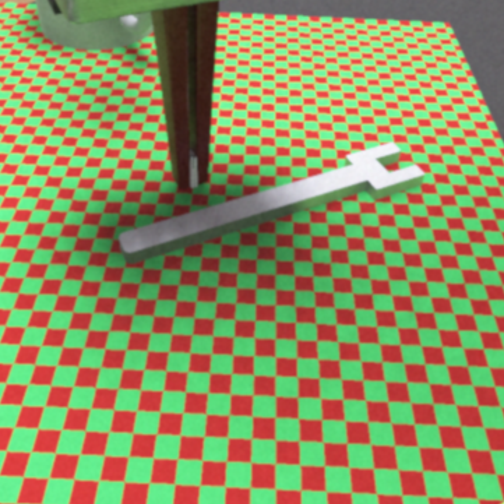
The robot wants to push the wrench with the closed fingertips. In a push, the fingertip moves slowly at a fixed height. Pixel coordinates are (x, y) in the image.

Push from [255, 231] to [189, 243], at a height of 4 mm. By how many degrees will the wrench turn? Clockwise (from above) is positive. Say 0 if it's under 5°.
0
